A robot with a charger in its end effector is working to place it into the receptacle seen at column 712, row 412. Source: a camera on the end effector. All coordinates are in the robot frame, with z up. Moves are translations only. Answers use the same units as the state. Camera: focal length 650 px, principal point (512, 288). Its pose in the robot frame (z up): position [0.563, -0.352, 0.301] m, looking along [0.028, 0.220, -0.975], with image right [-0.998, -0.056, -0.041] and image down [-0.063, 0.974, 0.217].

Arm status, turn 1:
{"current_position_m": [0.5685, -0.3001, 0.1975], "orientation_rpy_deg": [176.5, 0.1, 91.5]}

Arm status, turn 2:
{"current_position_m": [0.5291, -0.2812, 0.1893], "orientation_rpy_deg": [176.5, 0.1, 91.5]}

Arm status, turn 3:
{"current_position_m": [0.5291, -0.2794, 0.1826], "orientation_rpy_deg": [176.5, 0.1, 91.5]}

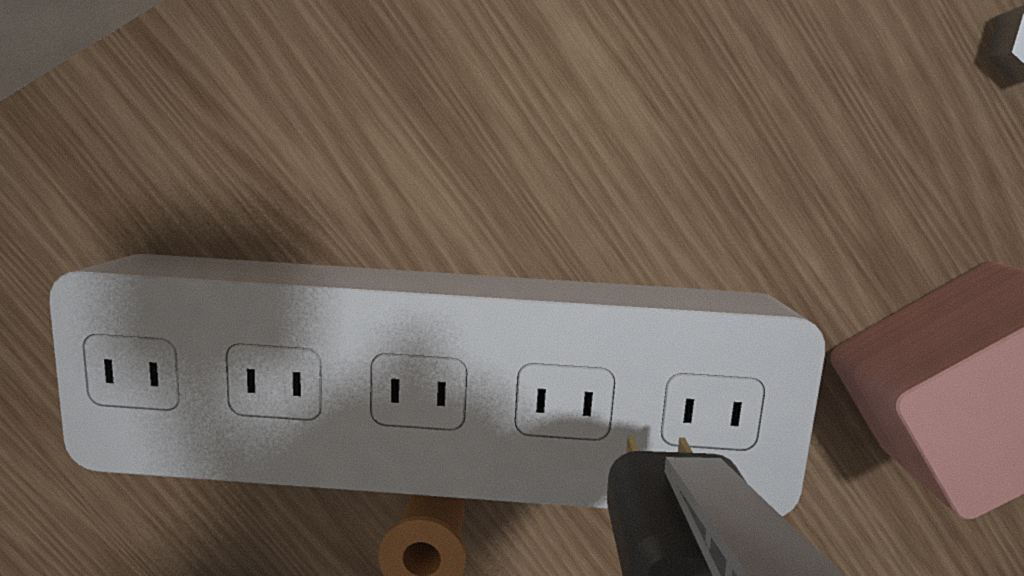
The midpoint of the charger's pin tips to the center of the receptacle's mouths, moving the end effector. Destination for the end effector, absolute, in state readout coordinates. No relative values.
[0.5115, -0.2836, 0.1676]
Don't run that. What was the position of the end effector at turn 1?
[0.5685, -0.3001, 0.1975]
